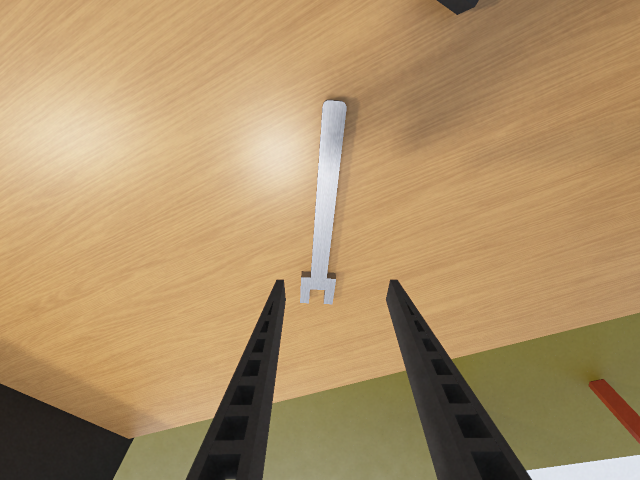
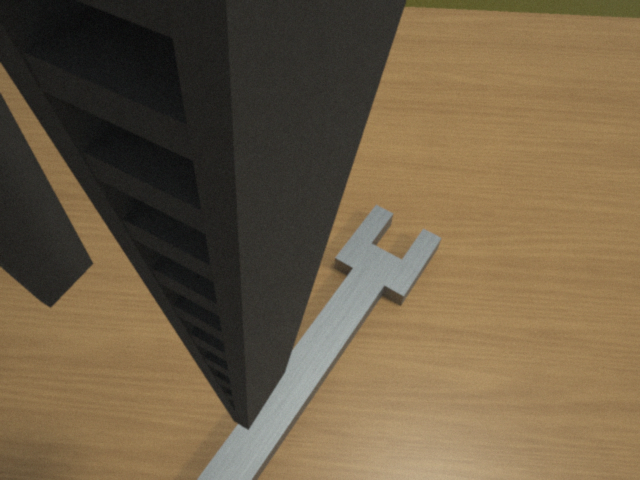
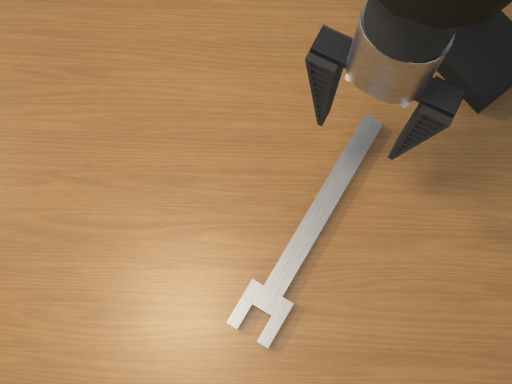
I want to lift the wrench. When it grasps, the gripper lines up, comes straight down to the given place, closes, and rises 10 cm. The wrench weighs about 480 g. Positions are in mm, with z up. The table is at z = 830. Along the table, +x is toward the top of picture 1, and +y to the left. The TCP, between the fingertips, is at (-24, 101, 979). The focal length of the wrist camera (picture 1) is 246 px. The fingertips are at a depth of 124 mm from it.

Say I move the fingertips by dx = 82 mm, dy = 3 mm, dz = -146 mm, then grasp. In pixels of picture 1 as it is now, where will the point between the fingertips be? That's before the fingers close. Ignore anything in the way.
(324, 89)

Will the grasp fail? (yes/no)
yes
